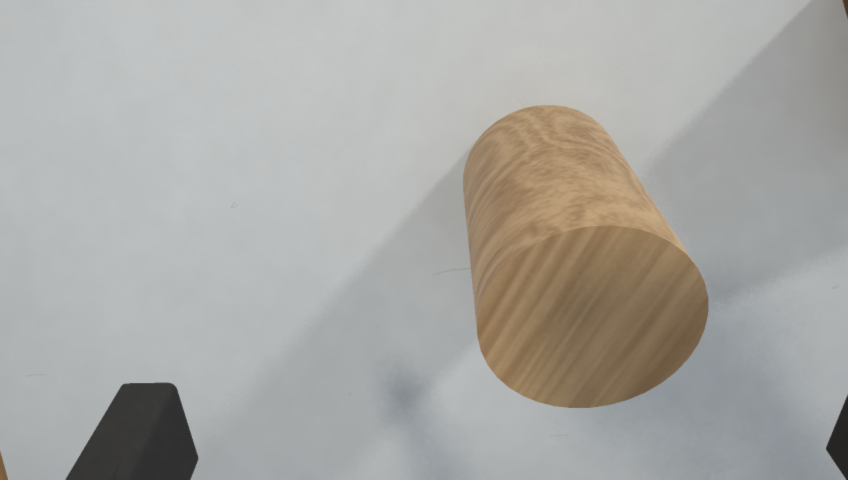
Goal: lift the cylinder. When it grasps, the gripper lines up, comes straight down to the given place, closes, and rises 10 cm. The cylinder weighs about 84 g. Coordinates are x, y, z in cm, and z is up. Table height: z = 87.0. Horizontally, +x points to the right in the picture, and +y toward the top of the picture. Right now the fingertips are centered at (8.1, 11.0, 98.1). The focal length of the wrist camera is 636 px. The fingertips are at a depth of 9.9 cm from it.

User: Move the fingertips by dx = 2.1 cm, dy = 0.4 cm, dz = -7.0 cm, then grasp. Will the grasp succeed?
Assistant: Yes

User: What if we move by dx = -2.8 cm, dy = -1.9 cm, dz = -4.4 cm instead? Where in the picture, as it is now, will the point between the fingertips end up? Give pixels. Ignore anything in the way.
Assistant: (363, 333)
